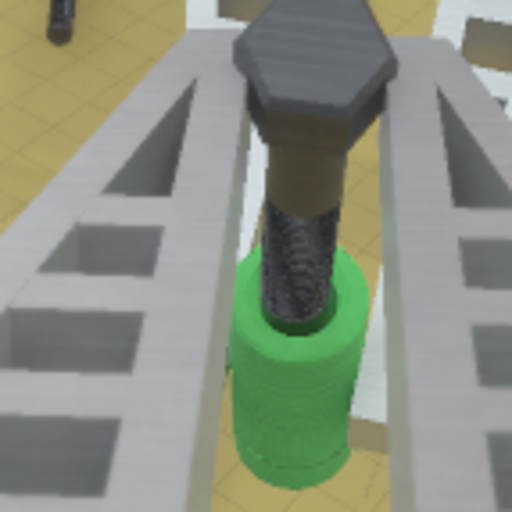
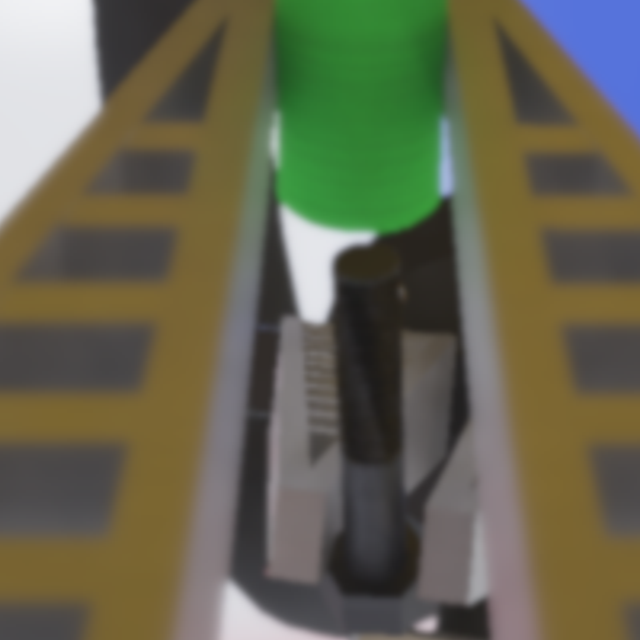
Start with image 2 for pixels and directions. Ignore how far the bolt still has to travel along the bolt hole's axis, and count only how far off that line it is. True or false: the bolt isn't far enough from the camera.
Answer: False

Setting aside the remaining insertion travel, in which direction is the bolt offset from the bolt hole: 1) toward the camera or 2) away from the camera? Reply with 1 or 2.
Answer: 2

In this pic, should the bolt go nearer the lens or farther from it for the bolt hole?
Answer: Nearer

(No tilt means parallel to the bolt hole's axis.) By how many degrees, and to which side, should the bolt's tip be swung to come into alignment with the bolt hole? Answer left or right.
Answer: 2 degrees, right

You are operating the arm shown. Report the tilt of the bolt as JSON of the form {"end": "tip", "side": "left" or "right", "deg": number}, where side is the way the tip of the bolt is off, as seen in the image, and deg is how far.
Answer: {"end": "tip", "side": "left", "deg": 2}

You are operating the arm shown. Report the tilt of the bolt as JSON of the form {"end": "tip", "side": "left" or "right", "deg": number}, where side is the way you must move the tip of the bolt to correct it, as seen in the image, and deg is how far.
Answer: {"end": "tip", "side": "right", "deg": 2}

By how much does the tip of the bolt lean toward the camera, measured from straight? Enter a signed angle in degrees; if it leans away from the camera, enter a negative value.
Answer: 4°

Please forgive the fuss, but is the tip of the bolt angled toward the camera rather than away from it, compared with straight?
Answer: Yes

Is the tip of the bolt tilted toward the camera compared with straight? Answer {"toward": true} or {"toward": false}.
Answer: {"toward": true}
